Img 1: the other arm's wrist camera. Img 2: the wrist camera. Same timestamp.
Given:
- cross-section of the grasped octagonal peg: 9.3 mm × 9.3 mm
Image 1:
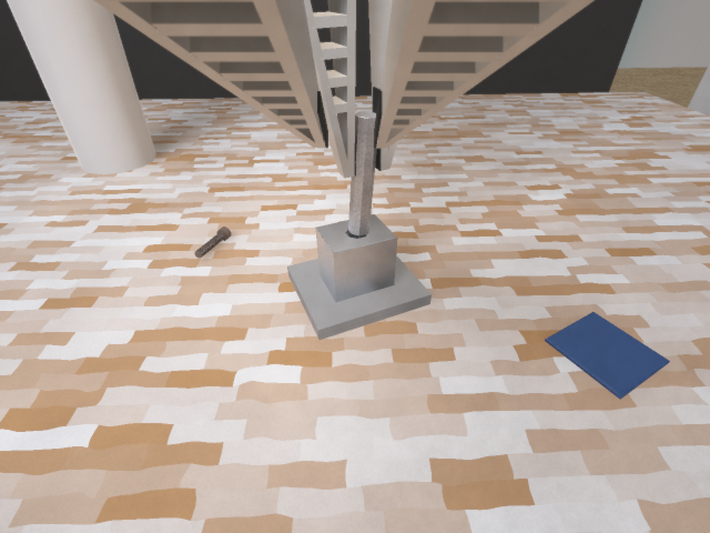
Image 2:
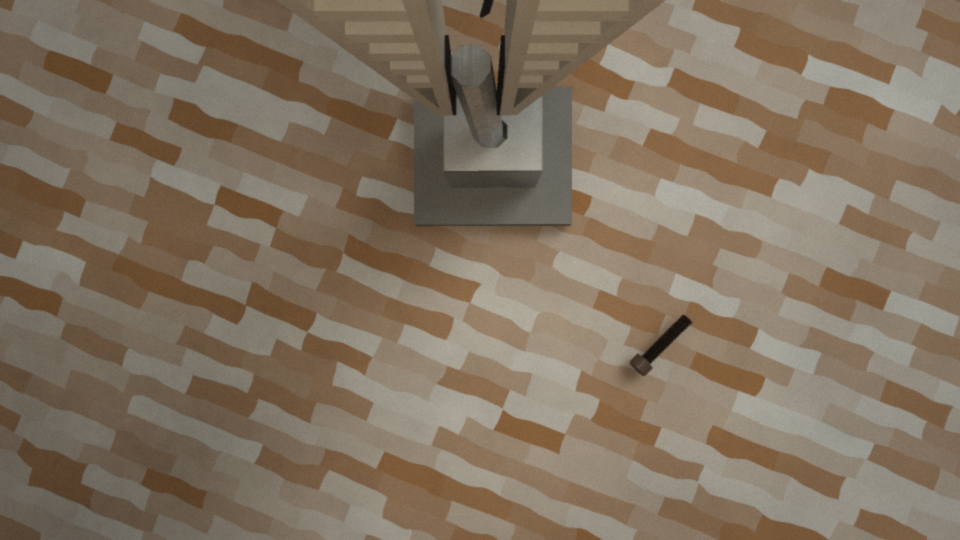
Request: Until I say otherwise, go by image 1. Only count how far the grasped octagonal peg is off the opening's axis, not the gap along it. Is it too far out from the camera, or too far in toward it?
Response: Too far out from the camera, 0.8 mm.
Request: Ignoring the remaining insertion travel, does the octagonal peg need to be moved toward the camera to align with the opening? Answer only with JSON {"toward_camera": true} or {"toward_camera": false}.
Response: {"toward_camera": true}
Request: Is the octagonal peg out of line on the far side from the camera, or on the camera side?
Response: On the far side from the camera, 0.8 mm.
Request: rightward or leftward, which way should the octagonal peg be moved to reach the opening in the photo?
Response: leftward
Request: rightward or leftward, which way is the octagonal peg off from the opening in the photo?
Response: rightward
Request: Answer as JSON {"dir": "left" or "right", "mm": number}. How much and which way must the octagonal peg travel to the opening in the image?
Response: {"dir": "left", "mm": 0.8}
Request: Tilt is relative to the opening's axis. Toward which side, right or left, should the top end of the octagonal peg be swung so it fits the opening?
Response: left
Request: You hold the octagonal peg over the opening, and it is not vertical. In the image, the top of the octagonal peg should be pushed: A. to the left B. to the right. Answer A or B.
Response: A
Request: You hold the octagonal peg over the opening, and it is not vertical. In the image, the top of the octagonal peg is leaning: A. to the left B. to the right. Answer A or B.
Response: B
